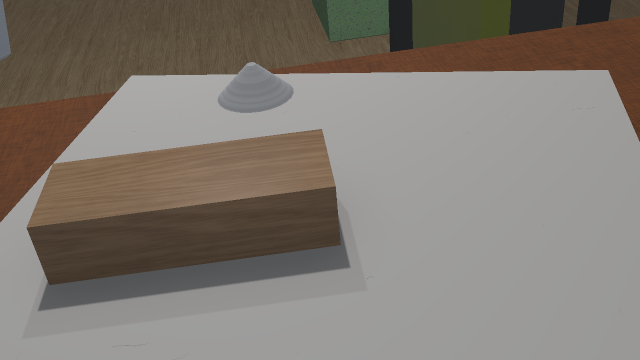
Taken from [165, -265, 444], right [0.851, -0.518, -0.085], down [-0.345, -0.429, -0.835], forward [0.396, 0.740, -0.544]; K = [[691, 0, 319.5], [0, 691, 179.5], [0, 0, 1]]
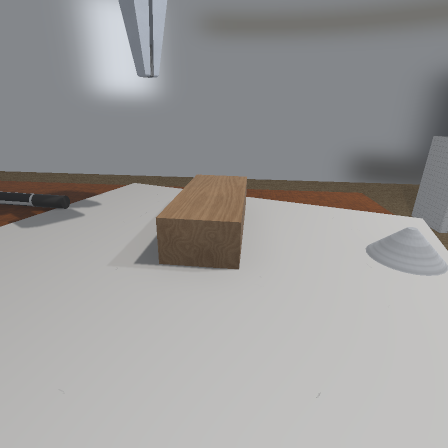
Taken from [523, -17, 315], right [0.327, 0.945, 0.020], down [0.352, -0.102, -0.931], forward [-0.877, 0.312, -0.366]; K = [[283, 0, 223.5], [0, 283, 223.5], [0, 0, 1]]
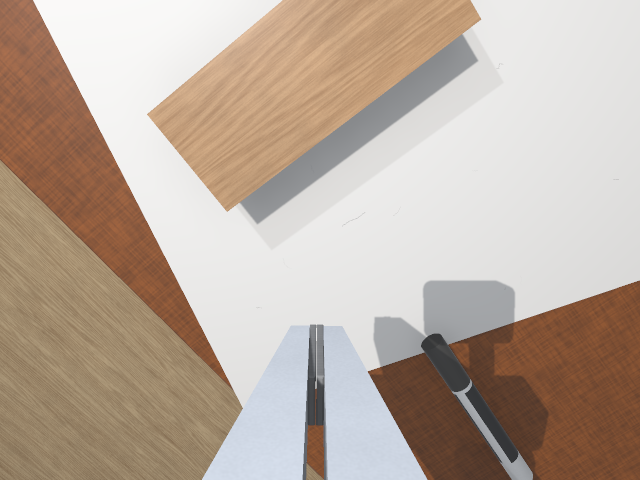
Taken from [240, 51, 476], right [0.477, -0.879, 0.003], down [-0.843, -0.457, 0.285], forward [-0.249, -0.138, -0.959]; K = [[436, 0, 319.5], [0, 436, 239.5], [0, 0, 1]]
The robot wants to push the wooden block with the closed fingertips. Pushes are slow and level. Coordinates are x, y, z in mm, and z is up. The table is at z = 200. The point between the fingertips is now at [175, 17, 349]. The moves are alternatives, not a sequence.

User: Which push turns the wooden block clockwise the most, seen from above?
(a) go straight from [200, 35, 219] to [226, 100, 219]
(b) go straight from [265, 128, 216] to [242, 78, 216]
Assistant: (a)
